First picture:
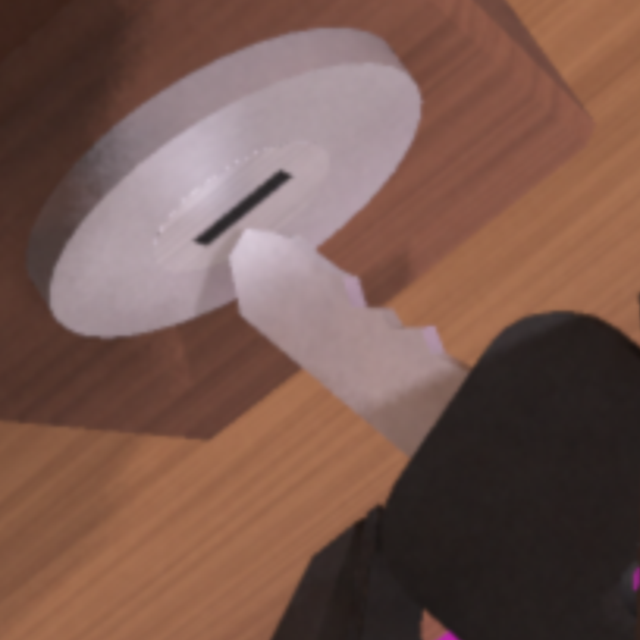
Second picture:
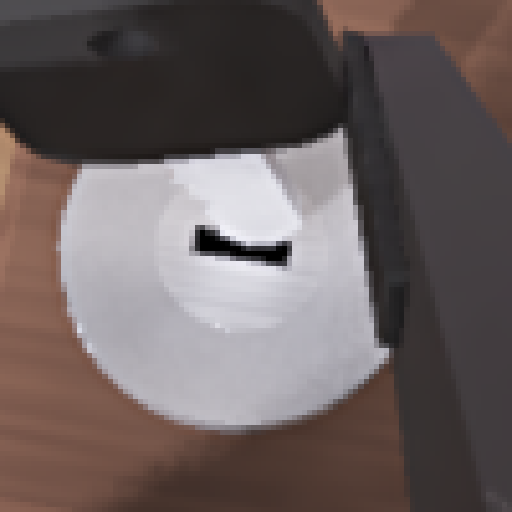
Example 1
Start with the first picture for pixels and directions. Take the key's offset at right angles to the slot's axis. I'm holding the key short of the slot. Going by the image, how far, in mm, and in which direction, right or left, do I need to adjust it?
1.1 mm, right
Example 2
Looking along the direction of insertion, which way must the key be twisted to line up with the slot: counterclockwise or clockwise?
clockwise
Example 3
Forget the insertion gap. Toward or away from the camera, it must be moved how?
Toward the camera
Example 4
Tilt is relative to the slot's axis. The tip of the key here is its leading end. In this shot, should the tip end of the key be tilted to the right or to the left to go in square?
It should be tilted to the right.
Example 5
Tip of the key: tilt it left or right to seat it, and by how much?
Right by 15°
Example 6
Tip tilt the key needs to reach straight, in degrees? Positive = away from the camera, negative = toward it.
-5°
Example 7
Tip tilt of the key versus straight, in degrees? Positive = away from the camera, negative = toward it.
+5°
